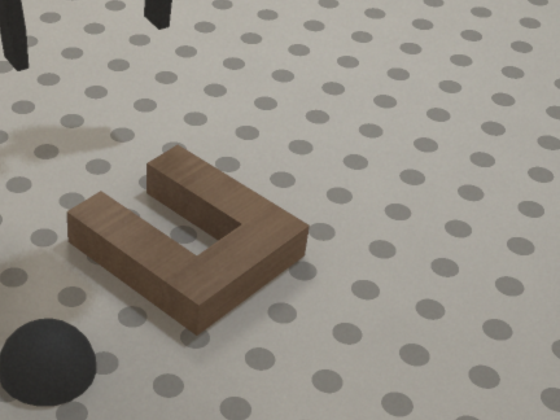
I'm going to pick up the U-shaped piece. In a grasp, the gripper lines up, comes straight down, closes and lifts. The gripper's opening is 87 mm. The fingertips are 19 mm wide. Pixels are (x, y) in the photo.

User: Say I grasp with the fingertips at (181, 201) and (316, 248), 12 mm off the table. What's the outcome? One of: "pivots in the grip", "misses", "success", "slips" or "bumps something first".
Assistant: bumps something first
